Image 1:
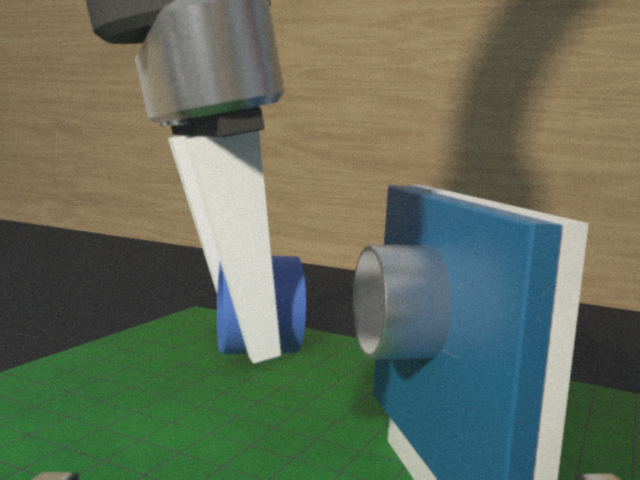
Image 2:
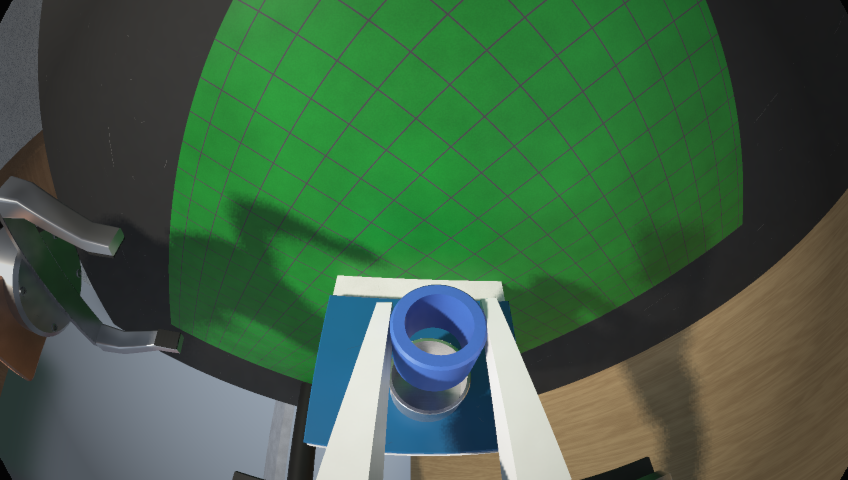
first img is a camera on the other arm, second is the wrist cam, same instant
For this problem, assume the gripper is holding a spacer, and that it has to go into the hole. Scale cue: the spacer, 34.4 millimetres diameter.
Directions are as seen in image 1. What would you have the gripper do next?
It's lined up and straight, so push it straight in.
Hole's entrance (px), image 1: [367, 301]
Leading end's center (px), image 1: [296, 304]
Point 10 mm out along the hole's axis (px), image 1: [341, 301]
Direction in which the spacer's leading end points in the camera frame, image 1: [0.97, 0.02, 0.22]
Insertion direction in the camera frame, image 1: [0.97, 0.02, 0.22]
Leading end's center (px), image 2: [433, 352]
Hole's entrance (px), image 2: [429, 374]
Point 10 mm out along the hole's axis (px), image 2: [431, 367]
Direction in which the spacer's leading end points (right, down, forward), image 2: [-0.06, 0.70, 0.72]
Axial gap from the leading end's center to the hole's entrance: 26.6 mm
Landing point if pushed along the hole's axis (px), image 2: [429, 372]
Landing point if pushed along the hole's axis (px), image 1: [367, 304]
